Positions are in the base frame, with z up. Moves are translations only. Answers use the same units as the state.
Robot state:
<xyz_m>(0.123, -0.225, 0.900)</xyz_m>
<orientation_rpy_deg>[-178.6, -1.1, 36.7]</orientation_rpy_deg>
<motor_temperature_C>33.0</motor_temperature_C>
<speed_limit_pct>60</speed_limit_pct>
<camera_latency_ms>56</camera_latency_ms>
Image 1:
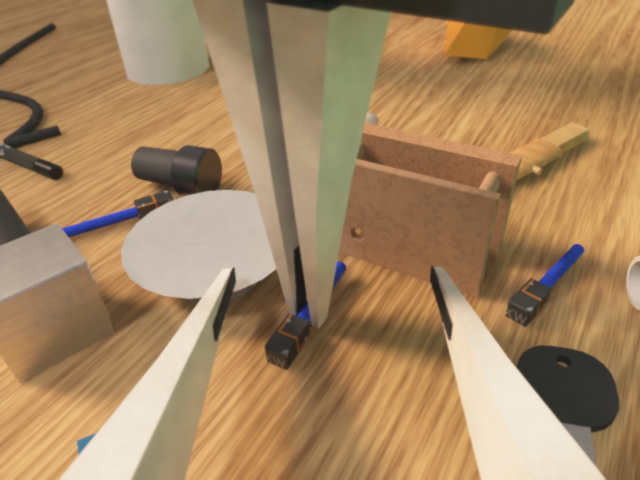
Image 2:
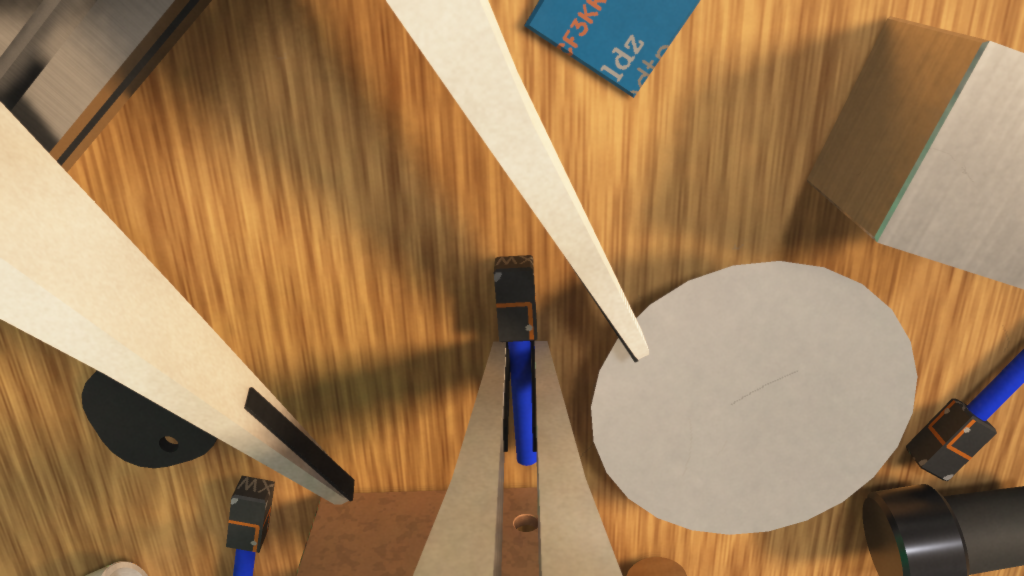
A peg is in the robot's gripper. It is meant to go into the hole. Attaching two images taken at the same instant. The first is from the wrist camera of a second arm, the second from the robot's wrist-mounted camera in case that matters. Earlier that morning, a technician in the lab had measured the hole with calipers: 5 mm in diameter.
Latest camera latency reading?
56 ms
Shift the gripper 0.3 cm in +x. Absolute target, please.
(0.126, -0.225, 0.900)
